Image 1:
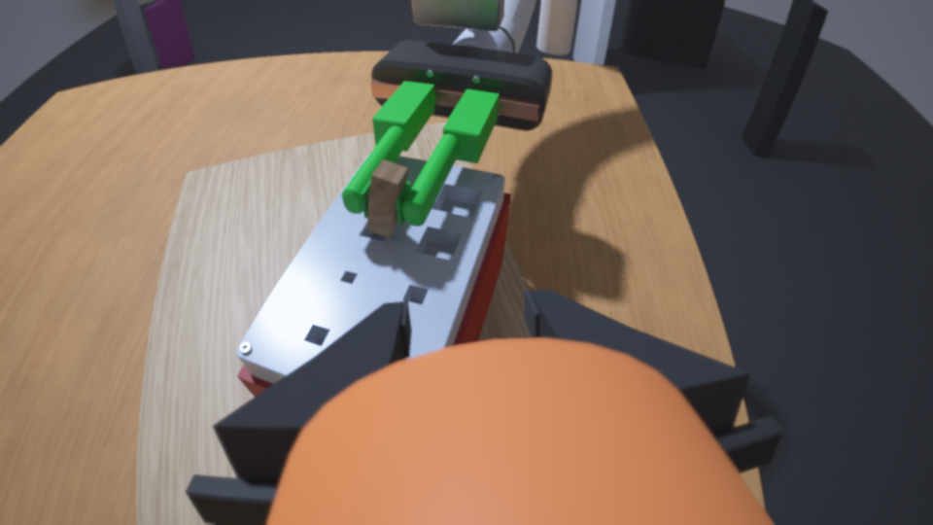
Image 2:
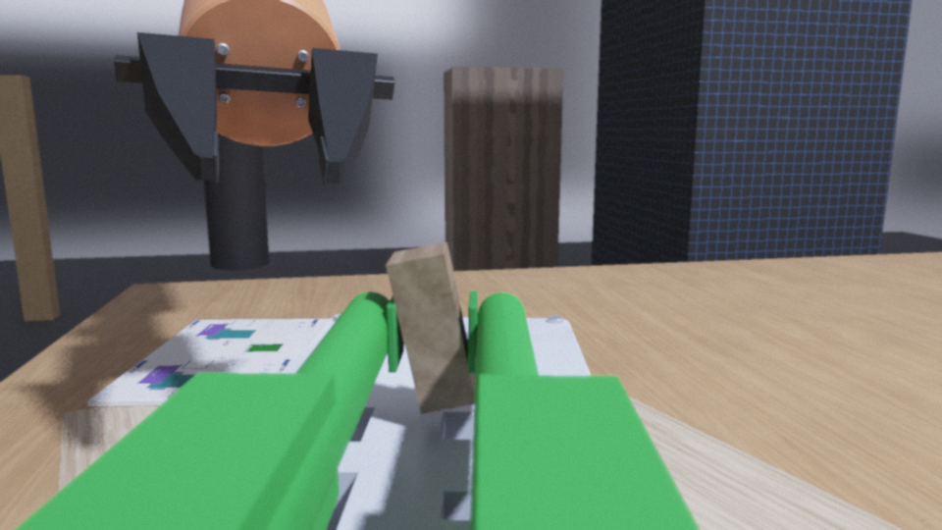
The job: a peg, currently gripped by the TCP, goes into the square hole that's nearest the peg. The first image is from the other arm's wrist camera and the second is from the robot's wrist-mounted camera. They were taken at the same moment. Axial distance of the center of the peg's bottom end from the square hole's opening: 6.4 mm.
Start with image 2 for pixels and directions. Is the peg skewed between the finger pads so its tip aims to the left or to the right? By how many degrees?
12 degrees right
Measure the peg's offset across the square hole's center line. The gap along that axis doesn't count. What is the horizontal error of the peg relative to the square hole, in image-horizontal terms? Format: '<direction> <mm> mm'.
left 5.7 mm
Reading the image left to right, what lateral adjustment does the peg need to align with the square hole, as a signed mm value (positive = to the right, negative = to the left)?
+5.7 mm
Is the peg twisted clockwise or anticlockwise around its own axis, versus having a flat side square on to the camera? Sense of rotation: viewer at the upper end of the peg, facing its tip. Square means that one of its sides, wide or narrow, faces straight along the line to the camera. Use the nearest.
Clockwise
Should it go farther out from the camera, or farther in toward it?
Farther in toward the camera, 2.8 mm.
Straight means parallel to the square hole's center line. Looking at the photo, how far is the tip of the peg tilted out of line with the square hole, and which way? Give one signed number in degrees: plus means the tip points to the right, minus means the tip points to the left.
12°
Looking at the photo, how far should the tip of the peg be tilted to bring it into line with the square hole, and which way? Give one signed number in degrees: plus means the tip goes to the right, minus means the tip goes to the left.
-12°
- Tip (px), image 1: x=383, y=225
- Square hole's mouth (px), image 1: x=376, y=228
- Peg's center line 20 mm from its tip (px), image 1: x=386, y=200
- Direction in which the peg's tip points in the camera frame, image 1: [-0.22, 0.61, 0.76]
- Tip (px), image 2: x=450, y=397
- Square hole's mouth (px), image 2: x=471, y=424
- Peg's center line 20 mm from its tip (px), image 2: x=434, y=326
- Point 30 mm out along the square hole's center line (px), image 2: x=472, y=314
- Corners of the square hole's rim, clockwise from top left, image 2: x=445, y=412, x=500, y=413, x=501, y=438, x=441, y=437
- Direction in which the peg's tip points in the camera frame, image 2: [0.20, 0.96, 0.21]
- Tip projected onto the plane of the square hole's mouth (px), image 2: x=450, y=420
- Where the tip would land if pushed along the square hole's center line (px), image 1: x=384, y=233
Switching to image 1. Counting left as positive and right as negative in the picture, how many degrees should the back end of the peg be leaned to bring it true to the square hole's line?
11°
